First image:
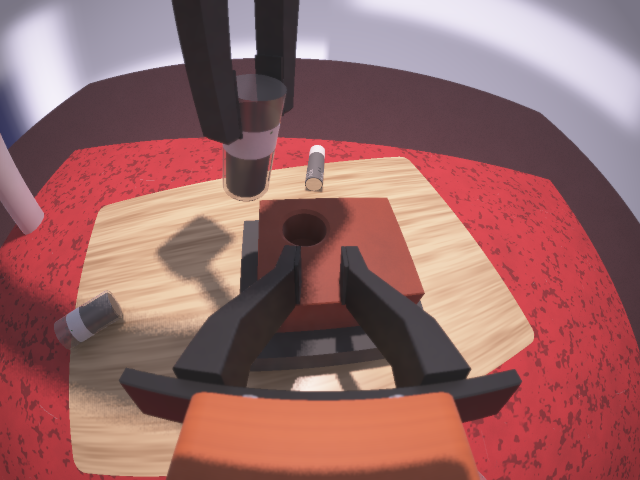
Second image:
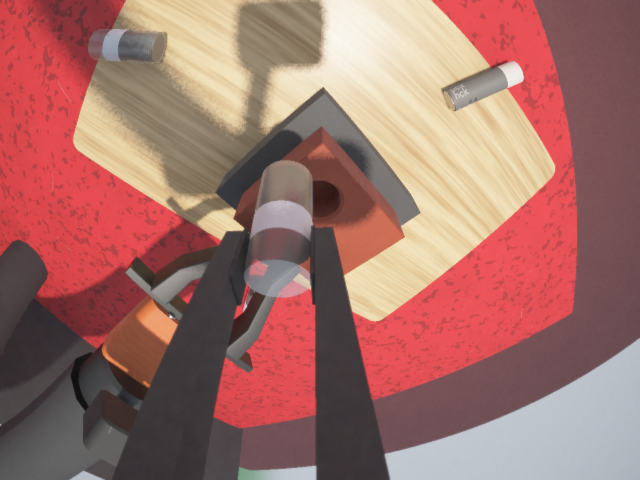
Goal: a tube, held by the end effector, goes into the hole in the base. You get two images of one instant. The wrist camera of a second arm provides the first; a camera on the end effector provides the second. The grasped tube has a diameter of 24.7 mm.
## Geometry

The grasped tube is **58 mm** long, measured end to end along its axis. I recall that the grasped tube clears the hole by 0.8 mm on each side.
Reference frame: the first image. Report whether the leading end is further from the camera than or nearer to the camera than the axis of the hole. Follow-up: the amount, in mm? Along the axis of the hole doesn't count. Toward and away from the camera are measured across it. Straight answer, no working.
Further, 7 mm
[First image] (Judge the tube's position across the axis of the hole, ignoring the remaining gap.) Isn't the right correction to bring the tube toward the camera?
Yes
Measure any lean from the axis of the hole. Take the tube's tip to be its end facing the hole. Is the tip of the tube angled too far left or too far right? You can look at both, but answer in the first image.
Too far left
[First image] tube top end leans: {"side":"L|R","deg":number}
{"side":"R","deg":9}
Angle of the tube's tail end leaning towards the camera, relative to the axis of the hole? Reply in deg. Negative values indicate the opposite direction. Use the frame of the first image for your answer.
8
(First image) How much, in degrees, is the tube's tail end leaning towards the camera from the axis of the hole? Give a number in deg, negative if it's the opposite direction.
8
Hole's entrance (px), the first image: (304, 226)
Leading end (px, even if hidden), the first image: (245, 185)
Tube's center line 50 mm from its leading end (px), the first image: (253, 102)
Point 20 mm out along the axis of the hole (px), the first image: (305, 201)
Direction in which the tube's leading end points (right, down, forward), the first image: [-0.25, 0.52, 0.82]
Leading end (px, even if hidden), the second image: (287, 179)
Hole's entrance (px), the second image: (319, 201)
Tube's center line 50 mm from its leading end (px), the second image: (279, 263)
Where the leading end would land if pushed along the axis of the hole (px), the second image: (291, 158)
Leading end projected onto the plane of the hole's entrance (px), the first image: (250, 221)
